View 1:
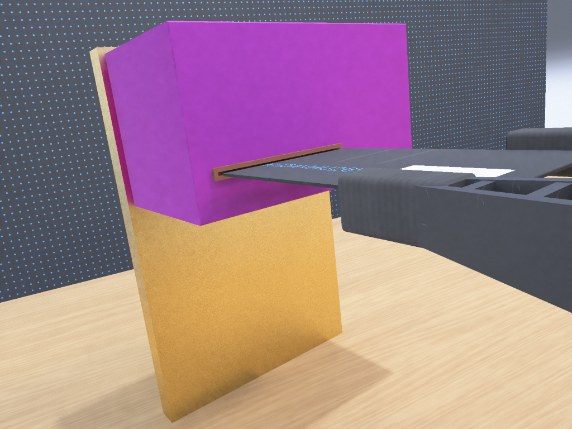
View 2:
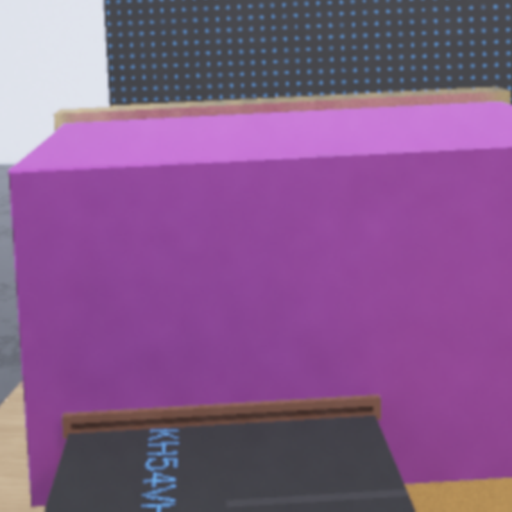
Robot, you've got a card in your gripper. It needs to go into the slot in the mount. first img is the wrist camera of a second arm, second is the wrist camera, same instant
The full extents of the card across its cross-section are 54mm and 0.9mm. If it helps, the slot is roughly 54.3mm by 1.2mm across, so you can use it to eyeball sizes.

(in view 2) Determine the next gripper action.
It's lined up and straight, so slide it straight in.
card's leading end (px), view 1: [289, 160]
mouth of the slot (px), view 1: [284, 160]
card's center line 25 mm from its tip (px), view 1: [339, 163]
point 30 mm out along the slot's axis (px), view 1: [344, 163]
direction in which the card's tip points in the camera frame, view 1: [-0.61, -0.12, 0.79]
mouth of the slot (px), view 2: [222, 418]
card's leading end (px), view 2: [222, 426]
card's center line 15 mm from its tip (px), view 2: [224, 472]
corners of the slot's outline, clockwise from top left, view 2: [76, 423], [366, 406], [367, 412], [76, 429]
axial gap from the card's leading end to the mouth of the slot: 3 mm
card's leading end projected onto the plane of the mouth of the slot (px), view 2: [222, 418]
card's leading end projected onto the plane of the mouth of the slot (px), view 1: [284, 160]
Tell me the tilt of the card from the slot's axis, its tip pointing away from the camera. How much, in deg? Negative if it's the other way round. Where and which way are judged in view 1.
0
